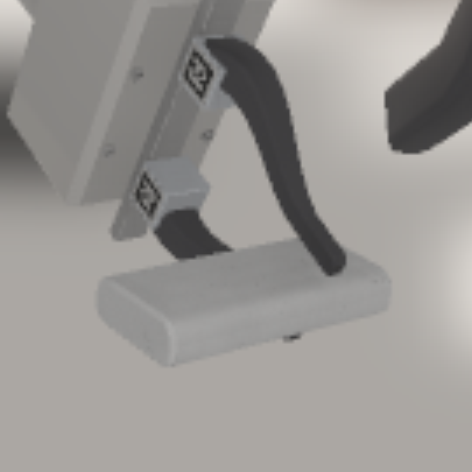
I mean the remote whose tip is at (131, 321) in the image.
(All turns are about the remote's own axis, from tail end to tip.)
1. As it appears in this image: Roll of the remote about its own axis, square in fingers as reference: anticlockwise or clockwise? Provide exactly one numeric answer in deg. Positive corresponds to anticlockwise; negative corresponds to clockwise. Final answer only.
+27
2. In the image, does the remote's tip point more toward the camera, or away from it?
Toward
